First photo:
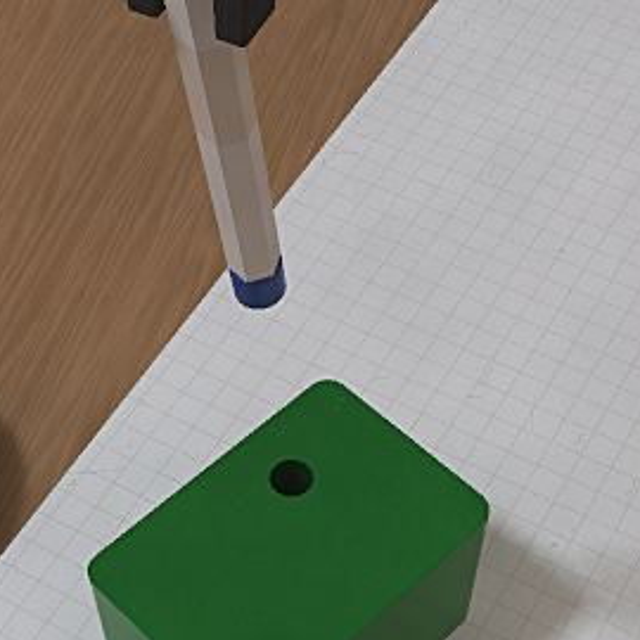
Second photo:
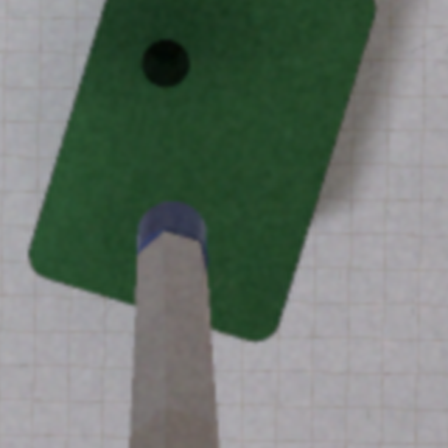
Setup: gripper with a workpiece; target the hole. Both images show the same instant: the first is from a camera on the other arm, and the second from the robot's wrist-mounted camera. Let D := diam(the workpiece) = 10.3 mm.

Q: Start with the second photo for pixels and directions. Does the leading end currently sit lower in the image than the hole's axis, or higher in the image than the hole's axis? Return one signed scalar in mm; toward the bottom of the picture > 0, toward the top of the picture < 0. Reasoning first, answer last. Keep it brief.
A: Leading end at [171, 229], hole at [165, 63]
Gap along the axis ≈ 81.0 mm
Pushed straight in, it lands at [166, 114]
Its miss has a component of 51.1 px toward the bottom of the picture
Scale that way ≈ 4.4 px/mm
Offset = 51.1 / 4.4 = 11.6 mm
Answer: +11.6

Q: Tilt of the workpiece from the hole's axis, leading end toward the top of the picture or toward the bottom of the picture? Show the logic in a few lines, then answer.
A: Leading end at [171, 229]
30 mm back along its center line: [173, 346]
If it were straight, that would be at [175, 307]
The difference has a component of 40.2 px toward the bottom of the picture
At about 7.98 px/mm, that's 40.2 / 7.98 = 5.0 mm
Its rear end leans asin(5.0 / 30) = 10° that way, so its leading end points toward the top of the picture
Answer: up
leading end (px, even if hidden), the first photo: [260, 289]
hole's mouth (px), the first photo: [291, 478]
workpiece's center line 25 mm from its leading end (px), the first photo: [244, 211]
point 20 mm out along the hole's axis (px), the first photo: [290, 430]
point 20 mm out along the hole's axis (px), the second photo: [166, 79]
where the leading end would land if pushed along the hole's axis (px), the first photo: [269, 512]

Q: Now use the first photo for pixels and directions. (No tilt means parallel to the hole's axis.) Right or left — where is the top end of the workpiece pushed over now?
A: It is pushed over to the left.

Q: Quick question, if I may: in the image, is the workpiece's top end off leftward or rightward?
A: It is off 5° leftward.

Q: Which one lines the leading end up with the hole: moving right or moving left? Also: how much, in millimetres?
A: right, 5.7 mm

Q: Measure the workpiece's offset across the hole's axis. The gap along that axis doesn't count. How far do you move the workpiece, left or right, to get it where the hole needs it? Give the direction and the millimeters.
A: 5.7 mm right
